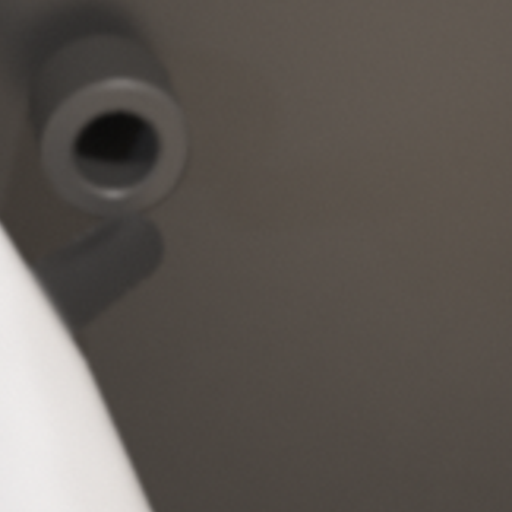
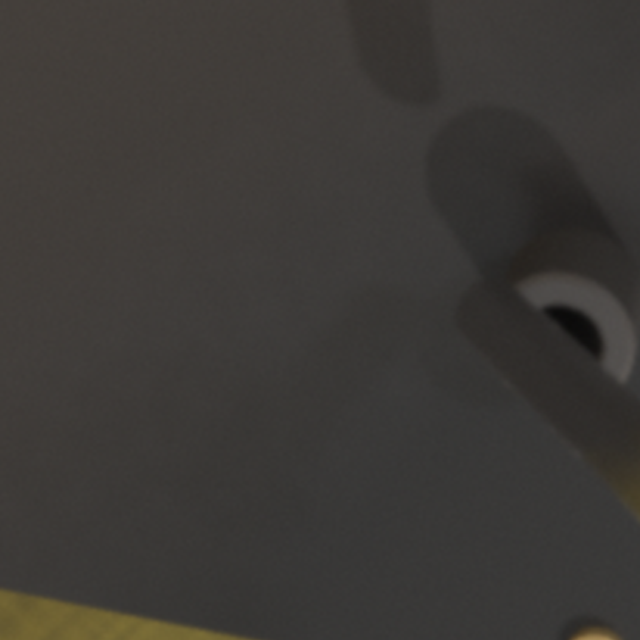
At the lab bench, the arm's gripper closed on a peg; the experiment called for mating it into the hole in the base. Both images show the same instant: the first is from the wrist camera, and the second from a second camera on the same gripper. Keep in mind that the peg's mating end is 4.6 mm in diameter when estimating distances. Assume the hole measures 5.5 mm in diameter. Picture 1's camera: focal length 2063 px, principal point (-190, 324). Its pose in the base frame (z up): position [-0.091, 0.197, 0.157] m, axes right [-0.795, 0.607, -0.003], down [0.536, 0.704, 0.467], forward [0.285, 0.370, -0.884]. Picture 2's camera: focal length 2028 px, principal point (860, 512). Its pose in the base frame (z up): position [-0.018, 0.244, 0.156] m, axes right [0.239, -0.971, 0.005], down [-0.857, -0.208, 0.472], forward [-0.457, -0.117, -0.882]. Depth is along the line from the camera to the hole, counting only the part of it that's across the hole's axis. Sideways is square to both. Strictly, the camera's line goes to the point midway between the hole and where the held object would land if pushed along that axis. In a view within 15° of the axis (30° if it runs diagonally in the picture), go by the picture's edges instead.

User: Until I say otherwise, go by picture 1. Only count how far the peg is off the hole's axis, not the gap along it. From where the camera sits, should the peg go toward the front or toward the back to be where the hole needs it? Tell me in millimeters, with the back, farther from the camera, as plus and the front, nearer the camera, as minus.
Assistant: -5 mm
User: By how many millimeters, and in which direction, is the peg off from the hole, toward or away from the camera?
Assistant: 5 mm away from the camera
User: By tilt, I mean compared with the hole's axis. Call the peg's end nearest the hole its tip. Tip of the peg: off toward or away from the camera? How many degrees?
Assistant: Away, 22°
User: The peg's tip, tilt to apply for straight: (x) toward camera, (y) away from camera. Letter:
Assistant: x
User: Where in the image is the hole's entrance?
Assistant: (116, 153)
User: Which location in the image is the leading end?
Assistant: (129, 246)
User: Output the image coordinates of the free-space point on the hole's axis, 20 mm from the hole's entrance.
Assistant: (162, 295)
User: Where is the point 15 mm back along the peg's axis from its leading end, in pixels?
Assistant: (65, 291)
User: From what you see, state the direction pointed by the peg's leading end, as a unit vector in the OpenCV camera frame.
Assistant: [0.39, -0.21, 0.90]
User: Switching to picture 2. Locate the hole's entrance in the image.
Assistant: (560, 345)
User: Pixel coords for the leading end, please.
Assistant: (489, 312)
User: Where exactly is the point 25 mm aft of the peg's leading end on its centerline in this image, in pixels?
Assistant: (631, 449)
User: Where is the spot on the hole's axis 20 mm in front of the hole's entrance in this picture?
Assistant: (515, 486)
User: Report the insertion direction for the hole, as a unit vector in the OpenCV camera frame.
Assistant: [0.00, -0.47, 0.88]
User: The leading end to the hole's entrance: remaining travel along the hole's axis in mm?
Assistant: 3 mm
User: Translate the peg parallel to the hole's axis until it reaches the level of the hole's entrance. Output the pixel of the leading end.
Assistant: (496, 295)
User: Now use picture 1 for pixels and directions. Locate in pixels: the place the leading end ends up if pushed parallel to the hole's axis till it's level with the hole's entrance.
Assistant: (123, 226)
